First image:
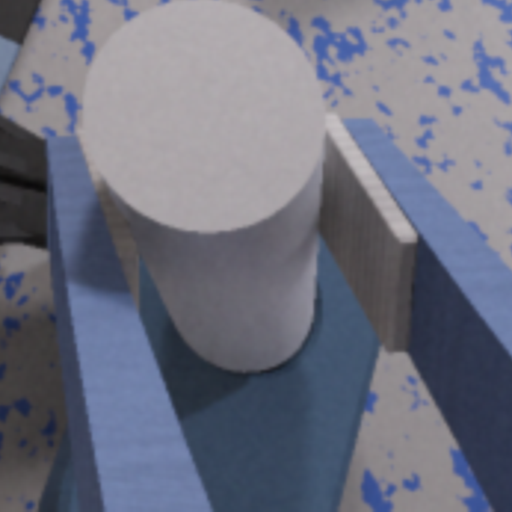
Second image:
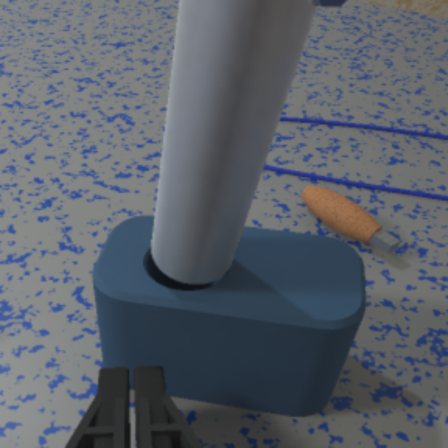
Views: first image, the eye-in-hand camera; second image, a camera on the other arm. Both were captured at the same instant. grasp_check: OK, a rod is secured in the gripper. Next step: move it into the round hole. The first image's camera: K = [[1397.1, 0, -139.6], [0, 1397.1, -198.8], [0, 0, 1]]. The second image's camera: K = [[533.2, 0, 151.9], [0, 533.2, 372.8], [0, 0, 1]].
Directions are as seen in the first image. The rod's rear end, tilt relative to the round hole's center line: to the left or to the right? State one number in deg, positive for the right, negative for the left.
-14
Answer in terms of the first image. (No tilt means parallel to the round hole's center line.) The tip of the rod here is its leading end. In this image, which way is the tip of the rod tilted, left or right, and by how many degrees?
Right, 14 degrees
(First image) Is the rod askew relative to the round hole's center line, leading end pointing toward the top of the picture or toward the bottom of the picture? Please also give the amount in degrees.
2 deg up
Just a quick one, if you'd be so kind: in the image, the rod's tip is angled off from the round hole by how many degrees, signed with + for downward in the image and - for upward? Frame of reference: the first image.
-2°
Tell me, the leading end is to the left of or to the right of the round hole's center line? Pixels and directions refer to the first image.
Left
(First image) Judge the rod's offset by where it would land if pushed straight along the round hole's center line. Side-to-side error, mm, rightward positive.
-2 mm
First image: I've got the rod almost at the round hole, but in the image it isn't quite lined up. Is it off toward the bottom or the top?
bottom
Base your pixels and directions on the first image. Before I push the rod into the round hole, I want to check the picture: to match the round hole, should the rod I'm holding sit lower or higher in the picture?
higher
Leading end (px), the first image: [239, 296]
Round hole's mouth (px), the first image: [246, 298]
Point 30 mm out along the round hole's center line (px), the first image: [290, 256]
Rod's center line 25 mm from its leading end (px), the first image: [234, 268]
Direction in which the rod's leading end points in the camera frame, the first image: [0.26, 0.46, 0.85]
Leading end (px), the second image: [192, 250]
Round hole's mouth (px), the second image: [186, 261]
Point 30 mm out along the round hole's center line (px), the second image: [191, 163]
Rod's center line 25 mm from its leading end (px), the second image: [207, 181]
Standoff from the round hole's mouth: 6 mm
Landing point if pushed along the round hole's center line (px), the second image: [191, 266]
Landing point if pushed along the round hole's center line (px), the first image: [232, 303]
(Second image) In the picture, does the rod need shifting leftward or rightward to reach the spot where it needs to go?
It needs shifting leftward.
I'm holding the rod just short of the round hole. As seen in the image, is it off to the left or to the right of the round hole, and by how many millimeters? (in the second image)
To the right, 1 mm
